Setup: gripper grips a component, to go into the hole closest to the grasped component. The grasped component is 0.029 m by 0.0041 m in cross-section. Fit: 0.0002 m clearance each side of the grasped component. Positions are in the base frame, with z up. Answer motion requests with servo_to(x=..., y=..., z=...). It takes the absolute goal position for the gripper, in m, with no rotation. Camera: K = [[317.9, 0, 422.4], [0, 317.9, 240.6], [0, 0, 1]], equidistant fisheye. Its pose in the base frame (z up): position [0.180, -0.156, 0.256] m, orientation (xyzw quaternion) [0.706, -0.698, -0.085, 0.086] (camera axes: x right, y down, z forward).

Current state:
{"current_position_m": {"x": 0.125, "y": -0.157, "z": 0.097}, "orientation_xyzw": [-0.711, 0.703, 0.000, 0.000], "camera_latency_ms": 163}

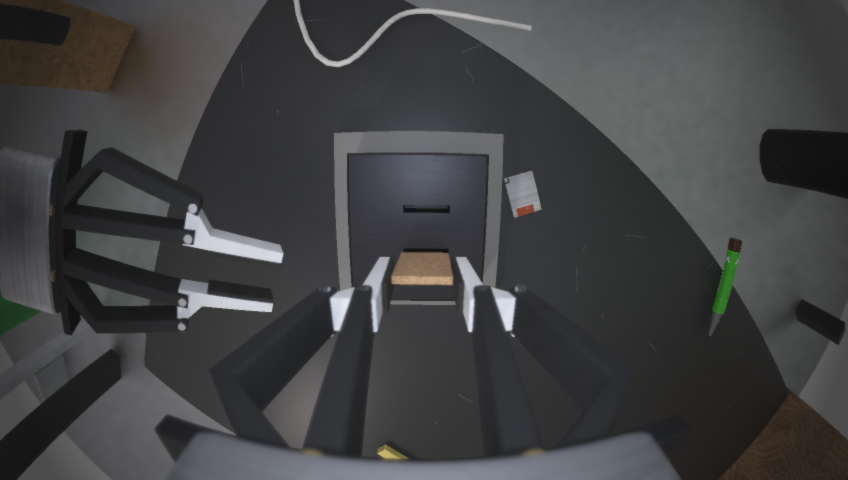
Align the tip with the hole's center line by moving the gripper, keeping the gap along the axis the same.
servo_to(x=0.125, y=-0.158, z=0.097)
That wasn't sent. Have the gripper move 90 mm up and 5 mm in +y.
servo_to(x=0.125, y=-0.152, z=0.187)
